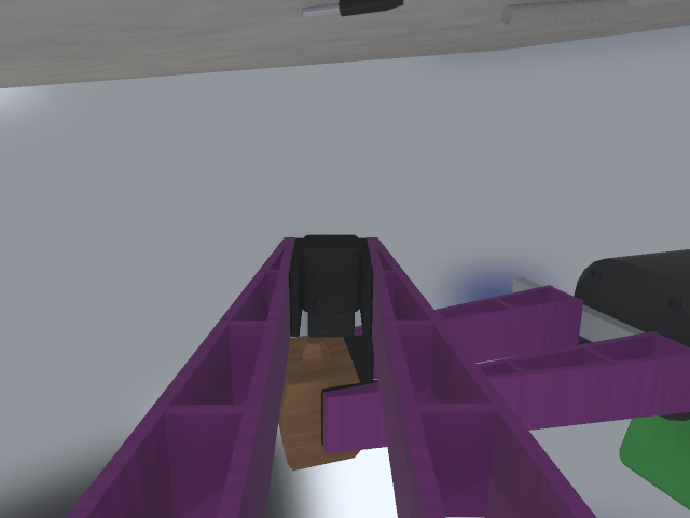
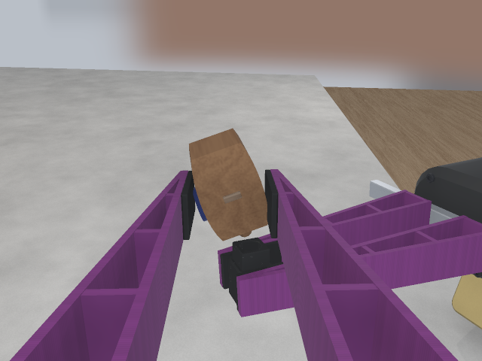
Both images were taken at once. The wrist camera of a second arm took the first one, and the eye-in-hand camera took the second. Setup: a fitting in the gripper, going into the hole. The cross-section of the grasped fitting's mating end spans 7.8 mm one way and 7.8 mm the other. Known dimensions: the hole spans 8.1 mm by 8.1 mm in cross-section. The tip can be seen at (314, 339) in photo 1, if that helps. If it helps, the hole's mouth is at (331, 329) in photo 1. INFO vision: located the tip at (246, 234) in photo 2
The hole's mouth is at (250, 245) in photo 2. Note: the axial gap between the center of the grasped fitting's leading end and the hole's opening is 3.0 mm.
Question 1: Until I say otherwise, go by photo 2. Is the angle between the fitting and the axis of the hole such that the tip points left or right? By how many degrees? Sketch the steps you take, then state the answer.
Tip at (246, 234)
30 mm back along its center line: (222, 169)
If it were straight, that would be at (246, 162)
The difference has a component of 23.2 px left
At about 2.65 px/mm, that's 23.2 / 2.65 = 8.8 mm
Its rear end leans asin(8.8 / 30) = 17° that way, so its tip points right
So: 17° right
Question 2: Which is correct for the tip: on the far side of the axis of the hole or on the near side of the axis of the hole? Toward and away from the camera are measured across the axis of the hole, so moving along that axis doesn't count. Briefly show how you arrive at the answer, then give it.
Photo 2: tip at (246, 234), hole at (250, 245)
Photo 1: tip at (314, 339), hole at (331, 329)
Let g be the gap along the axis, d the offset away from photo 2's camera, and s the offset to the right in photo 2
s ≈ -1.9 mm
In photo 2 it looks 4.5 mm out along the axis: 0.89 g + 0.46 d = 4.5
In photo 1 it looks -4.4 mm across the axis (right is positive): -0.92 d + 0.39 s = -4.4
Solving: g = 3.0 mm, d = 4.0 mm
So: far side
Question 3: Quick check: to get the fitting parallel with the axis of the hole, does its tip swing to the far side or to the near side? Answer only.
near side
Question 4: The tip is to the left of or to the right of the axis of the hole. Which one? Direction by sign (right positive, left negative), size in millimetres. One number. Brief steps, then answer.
Tip at (246, 234), hole at (250, 245)
Gap along the axis ≈ 3.0 mm
Pushed straight in, it lands at (246, 240)
Its miss has a component of 4.7 px left
Scale that way ≈ 2.49 px/mm
Offset = 4.7 / 2.49 = 1.9 mm
So: -1.9
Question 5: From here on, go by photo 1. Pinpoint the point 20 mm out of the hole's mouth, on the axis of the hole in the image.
(331, 397)
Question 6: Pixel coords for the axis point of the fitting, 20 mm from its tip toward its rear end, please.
(316, 392)
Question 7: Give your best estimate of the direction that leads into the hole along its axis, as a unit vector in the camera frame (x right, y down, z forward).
[0.01, -0.96, -0.27]
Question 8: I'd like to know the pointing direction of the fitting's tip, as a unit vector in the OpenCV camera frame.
[0.00, -0.83, -0.56]
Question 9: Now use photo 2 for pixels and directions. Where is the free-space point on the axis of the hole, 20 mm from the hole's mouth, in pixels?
(251, 198)
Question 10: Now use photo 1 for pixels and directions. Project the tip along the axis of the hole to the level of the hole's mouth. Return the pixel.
(314, 328)
